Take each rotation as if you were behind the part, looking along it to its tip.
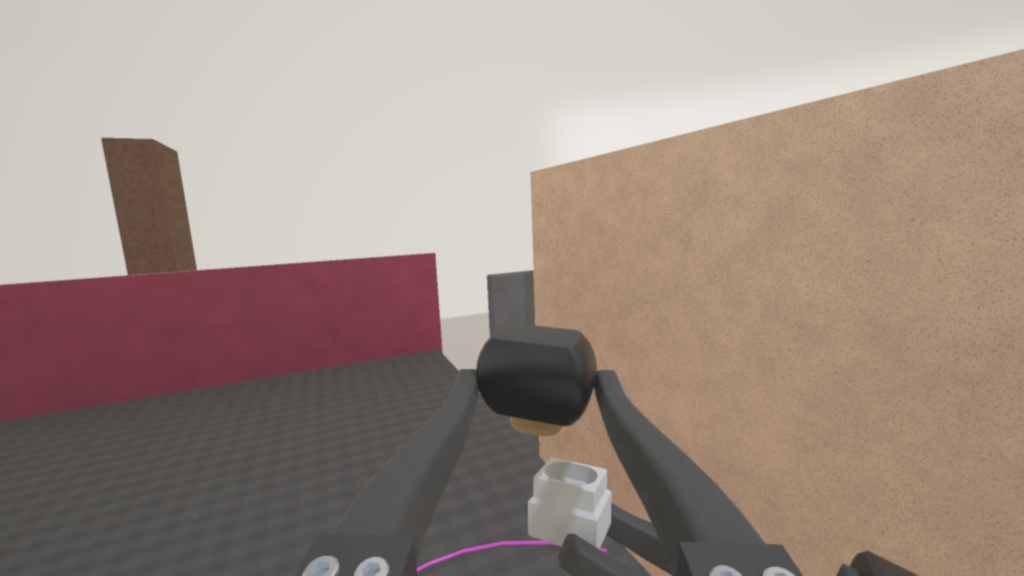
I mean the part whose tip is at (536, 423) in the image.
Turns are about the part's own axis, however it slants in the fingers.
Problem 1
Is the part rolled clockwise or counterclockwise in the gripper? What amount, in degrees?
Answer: 17° clockwise
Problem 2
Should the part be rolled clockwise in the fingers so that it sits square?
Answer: no
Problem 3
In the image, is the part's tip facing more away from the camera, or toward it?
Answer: away
